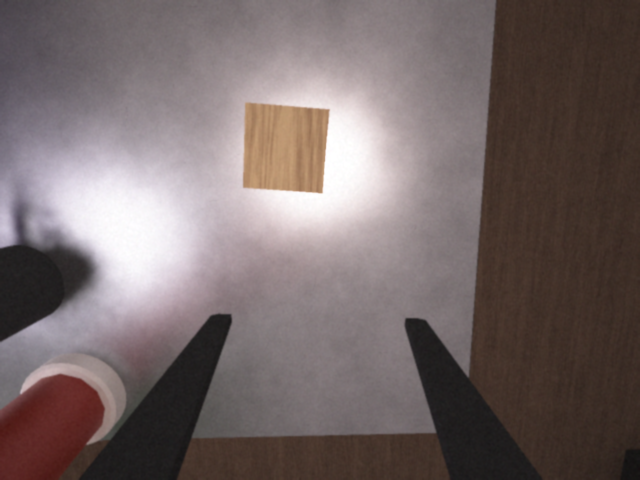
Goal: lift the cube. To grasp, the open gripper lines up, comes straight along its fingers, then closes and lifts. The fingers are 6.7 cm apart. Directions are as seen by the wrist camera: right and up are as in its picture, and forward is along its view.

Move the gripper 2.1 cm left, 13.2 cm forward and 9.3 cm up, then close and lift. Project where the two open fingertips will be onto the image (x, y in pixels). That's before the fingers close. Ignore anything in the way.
(248, 159) and (334, 161)

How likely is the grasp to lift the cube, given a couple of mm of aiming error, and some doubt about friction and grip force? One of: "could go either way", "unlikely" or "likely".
likely

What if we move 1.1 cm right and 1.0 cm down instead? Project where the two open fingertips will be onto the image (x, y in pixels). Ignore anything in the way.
(261, 344) and (434, 348)

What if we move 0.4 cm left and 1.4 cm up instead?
(221, 280) and (394, 284)

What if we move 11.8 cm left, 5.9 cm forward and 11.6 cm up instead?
(49, 86) and (168, 88)

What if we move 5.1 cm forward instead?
(256, 295) and (381, 298)
